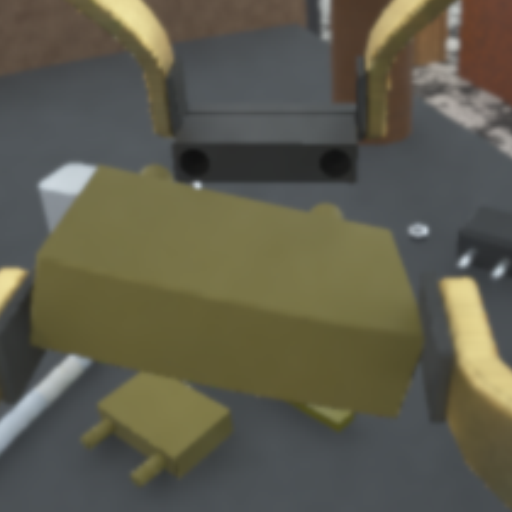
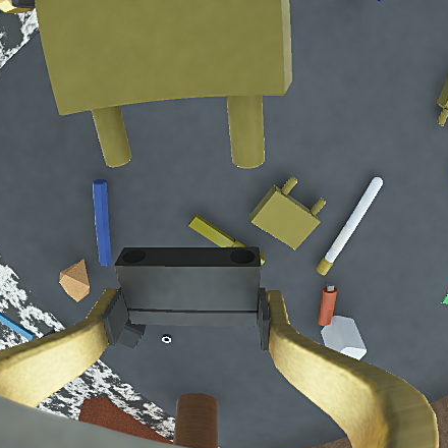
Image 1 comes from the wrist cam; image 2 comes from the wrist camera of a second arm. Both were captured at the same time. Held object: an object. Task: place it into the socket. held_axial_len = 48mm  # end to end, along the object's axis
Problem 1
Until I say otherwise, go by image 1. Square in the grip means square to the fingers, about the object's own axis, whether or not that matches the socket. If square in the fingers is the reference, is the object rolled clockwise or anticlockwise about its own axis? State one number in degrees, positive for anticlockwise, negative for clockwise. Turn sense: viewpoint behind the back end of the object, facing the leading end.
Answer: -15
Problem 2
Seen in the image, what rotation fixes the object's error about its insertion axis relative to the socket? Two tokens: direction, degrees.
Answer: anticlockwise 15
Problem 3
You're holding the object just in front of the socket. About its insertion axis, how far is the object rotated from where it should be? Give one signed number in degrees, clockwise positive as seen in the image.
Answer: +15°
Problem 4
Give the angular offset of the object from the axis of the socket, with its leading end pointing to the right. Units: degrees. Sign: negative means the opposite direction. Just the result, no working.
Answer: -2
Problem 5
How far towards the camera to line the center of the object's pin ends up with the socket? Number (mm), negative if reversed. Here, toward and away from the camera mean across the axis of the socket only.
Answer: -7
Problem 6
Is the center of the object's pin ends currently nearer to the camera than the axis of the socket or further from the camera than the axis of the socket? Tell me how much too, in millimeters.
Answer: 7 mm nearer
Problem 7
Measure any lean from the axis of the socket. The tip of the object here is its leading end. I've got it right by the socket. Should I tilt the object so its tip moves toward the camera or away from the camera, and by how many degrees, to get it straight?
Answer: Tip toward the camera, 9°
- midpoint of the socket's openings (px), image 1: [264, 163]
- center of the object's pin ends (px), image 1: [241, 200]
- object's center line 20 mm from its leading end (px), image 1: [235, 247]
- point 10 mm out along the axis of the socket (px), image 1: [259, 185]
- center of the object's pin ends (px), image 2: [177, 161]
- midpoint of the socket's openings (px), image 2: [186, 256]
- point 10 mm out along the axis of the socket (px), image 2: [183, 224]
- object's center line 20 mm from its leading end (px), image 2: [161, 68]
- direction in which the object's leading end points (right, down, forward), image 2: [0.07, 0.77, 0.64]
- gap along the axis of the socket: 29 mm
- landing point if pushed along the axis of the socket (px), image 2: [187, 272]
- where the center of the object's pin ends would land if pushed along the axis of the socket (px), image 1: [257, 132]
